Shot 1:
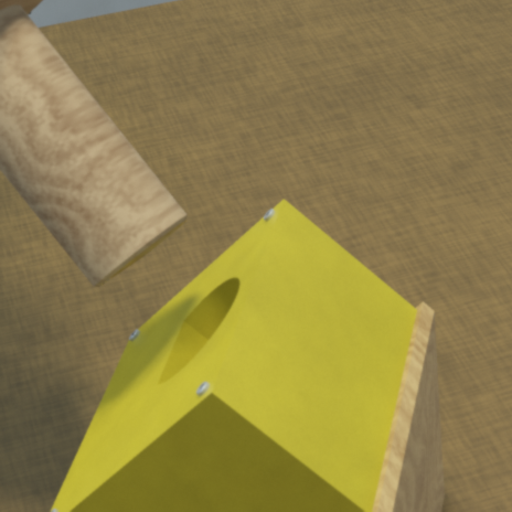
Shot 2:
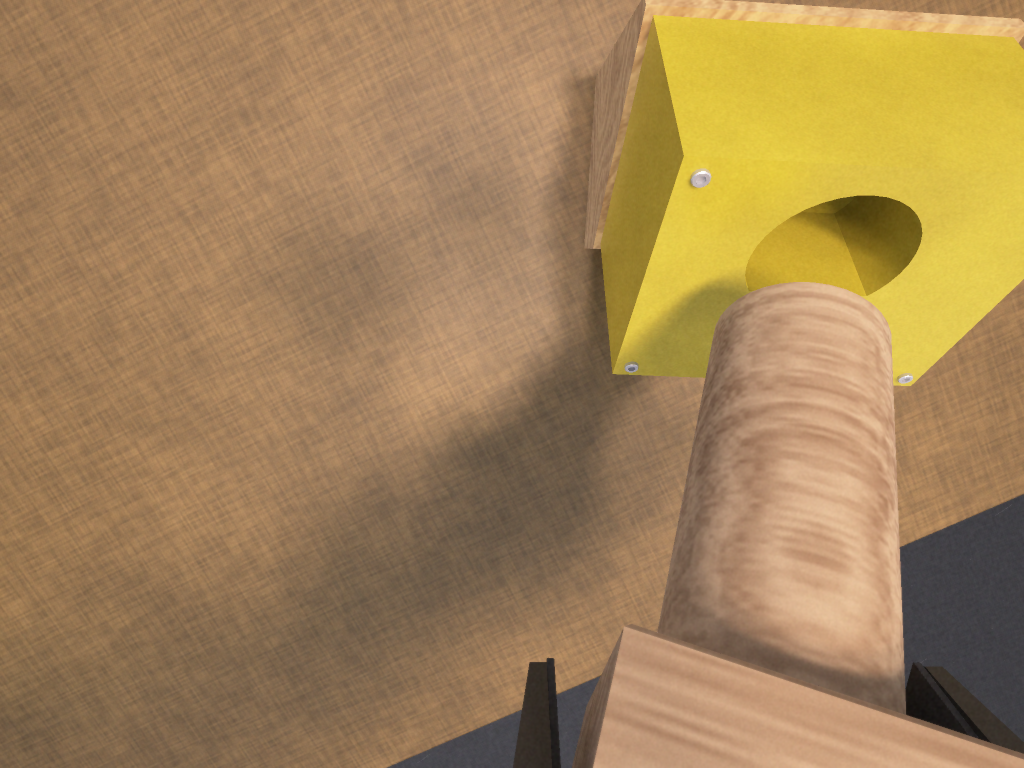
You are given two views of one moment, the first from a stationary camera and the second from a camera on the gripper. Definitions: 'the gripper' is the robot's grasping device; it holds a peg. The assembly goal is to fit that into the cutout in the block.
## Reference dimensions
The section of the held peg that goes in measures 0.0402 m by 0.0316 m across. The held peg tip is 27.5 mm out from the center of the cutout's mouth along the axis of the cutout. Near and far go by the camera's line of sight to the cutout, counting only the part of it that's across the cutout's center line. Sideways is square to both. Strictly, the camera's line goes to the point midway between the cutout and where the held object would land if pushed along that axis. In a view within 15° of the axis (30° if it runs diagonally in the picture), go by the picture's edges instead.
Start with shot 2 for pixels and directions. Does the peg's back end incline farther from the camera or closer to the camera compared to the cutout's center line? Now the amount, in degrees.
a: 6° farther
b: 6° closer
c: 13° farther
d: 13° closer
d

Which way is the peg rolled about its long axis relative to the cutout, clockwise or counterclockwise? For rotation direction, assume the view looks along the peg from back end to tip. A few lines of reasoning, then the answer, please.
Across its tip, its midline runs from (721, 322) to (877, 358)
Matched to the cutout, that would run from (723, 319) to (874, 361)
So it's rolled about 4° counterclockwise
Answer: Counterclockwise

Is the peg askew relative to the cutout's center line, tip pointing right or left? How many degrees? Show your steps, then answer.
Tip at (797, 340)
50 mm back along its center line: (783, 515)
If it were straight, that would be at (855, 533)
The difference has a component of 60.1 px left
At about 5.28 px/mm, that's 60.1 / 5.28 = 11.4 mm
Its back end leans asin(11.4 / 50) = 13° that way, so its tip points right
Answer: Right, 13°
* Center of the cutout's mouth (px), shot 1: (195, 330)
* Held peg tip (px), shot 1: (141, 255)
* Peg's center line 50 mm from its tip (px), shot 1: (47, 137)
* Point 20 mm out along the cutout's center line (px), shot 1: (148, 293)
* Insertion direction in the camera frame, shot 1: [0.72, 0.63, 0.29]
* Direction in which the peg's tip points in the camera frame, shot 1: [0.62, 0.78, 0.03]
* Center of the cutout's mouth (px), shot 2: (829, 260)
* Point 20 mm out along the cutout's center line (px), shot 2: (850, 316)
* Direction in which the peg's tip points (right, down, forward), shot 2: [0.32, -0.75, 0.57]
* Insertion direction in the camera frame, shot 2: [0.01, -0.83, 0.55]
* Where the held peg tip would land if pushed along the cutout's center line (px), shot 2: (773, 260)
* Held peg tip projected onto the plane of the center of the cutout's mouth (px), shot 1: (204, 305)
